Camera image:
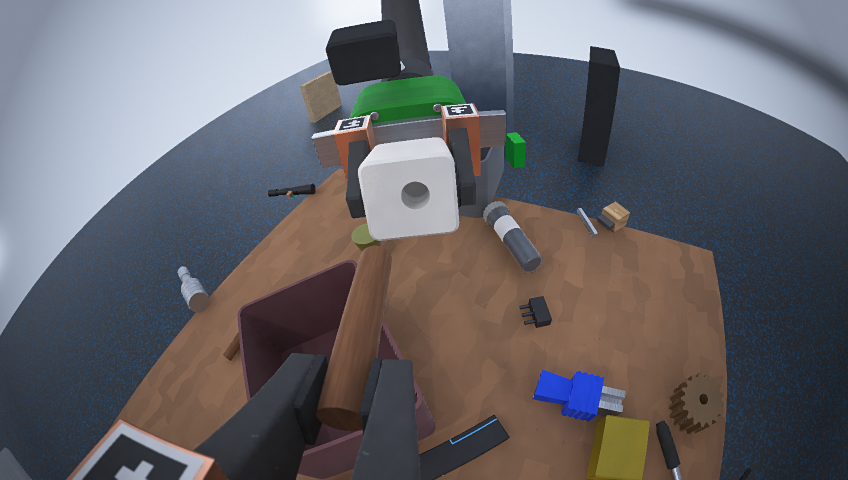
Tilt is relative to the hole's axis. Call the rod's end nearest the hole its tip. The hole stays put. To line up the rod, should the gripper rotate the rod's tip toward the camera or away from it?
Rotate the tip 5.0° away from the camera.
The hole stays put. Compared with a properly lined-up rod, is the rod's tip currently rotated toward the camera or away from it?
The tip is rotated 5.0° toward the camera.
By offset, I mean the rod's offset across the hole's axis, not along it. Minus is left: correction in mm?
10 mm
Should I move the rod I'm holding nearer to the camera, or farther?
I should move it nearer.
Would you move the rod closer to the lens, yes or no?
Yes
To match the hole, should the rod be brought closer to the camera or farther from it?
Closer
